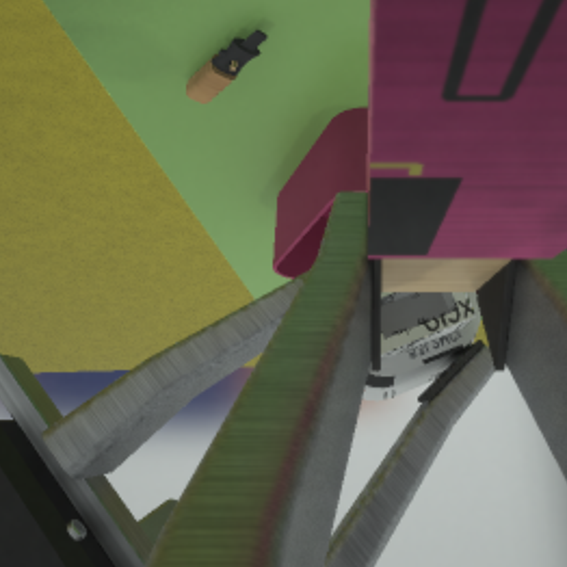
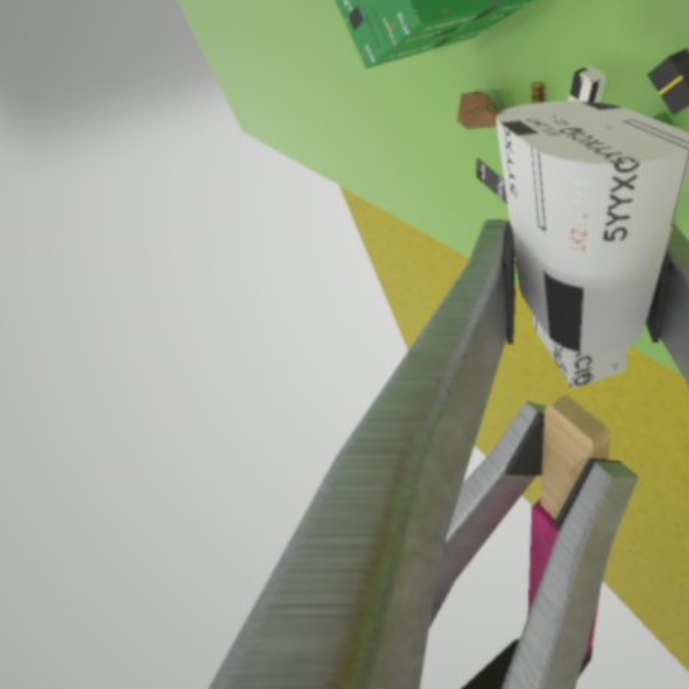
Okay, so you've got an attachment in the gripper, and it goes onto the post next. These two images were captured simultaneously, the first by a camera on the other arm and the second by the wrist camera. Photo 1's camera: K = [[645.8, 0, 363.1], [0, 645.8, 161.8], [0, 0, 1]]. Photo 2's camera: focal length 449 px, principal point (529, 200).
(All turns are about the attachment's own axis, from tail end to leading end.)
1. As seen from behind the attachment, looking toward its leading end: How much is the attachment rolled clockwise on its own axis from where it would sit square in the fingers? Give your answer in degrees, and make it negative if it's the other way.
-22

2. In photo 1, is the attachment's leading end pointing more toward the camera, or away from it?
Toward

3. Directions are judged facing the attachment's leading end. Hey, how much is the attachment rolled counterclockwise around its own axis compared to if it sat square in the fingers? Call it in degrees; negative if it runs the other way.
-22

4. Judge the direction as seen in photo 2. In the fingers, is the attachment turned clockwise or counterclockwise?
Counterclockwise

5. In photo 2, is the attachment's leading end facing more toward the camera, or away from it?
Away

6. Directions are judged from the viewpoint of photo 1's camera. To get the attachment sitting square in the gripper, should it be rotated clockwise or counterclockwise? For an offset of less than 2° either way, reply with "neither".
Counterclockwise
